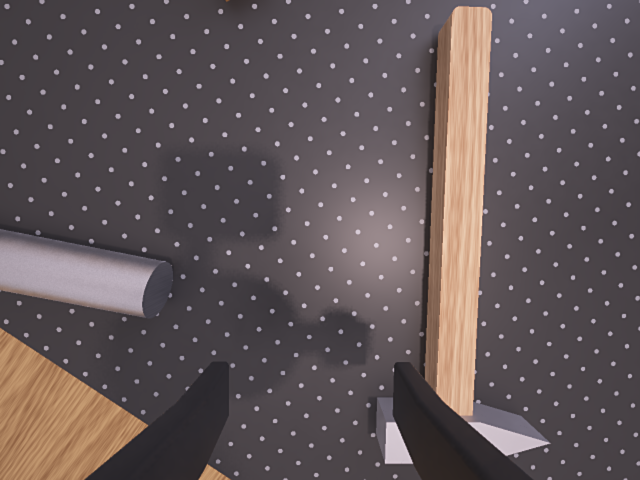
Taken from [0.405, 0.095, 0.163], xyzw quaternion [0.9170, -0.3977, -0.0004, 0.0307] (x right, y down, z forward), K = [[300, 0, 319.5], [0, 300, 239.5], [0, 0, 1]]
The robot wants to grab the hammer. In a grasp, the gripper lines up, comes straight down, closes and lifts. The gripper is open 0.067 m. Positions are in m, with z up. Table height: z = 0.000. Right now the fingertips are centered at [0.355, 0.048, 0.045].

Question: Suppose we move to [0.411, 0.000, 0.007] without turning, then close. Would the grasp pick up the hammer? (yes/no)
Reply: yes
